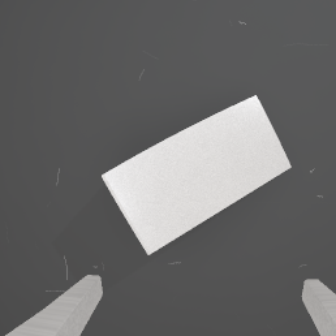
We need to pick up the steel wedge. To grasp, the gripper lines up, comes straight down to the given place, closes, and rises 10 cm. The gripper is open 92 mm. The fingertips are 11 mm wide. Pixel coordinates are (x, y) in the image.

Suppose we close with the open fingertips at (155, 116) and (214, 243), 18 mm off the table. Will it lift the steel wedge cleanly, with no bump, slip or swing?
Yes
